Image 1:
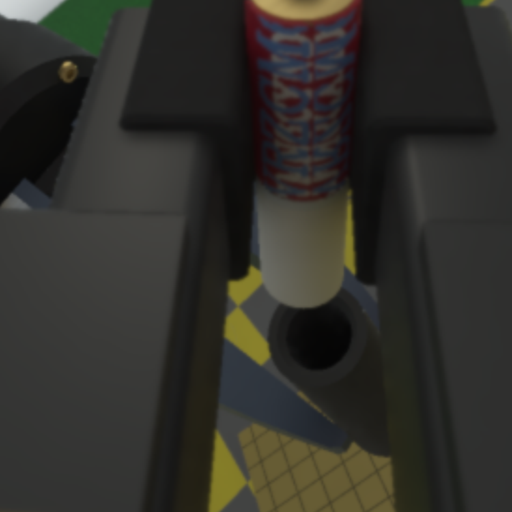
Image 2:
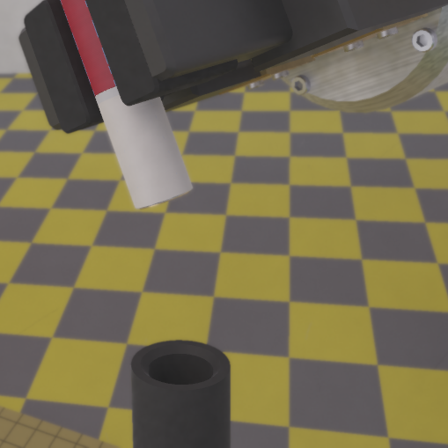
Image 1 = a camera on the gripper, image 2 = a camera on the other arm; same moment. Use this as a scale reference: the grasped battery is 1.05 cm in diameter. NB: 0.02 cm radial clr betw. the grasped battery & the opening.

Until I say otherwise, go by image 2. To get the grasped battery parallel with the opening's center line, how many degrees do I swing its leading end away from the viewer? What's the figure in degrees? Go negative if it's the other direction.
10
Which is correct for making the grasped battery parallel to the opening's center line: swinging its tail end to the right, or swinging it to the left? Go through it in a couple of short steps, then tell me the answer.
Leading end at (164, 199)
10 mm back along its center line: (144, 144)
If it were straight, that would be at (163, 142)
The difference has a component of 19.3 px to the left
At about 5.89 px/mm, that's 19.3 / 5.89 = 3.3 mm
Its tail end leans asin(3.3 / 10) = 19° that way, so its leading end points to the right
Answer: Right
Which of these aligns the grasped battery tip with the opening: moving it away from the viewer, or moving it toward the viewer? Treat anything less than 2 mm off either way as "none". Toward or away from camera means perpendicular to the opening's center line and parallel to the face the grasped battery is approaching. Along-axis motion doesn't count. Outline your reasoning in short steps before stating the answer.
Image 2: leading end at (164, 199), opening at (180, 363)
Image 1: leading end at (301, 272), opening at (316, 332)
Let g be the gap along the axis, d the offset away from image 2's camera, and s the offset to the right in image 2
s ≈ -2.3 mm
In image 2 it looks 26.4 mm out along the axis: 0.88 g + 0.48 d + 0.01 s = 26.4
In image 1 it looks 6.4 mm out along the axis: 0.47 g - 0.87 d - 0.17 s = 6.4
Solving: g = 26.1 mm, d = 7.2 mm
Answer: Toward
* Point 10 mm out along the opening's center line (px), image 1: (294, 307)
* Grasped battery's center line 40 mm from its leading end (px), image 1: (302, 23)
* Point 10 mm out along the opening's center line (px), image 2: (179, 306)
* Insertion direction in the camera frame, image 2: [0.02, 0.99, 0.17]
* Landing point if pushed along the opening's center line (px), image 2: (166, 342)
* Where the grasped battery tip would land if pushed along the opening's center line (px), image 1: (360, 346)
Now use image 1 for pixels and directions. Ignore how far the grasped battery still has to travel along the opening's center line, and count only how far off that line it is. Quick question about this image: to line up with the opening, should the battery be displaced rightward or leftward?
It should be displaced leftward.
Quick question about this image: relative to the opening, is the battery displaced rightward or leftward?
It's displaced rightward.
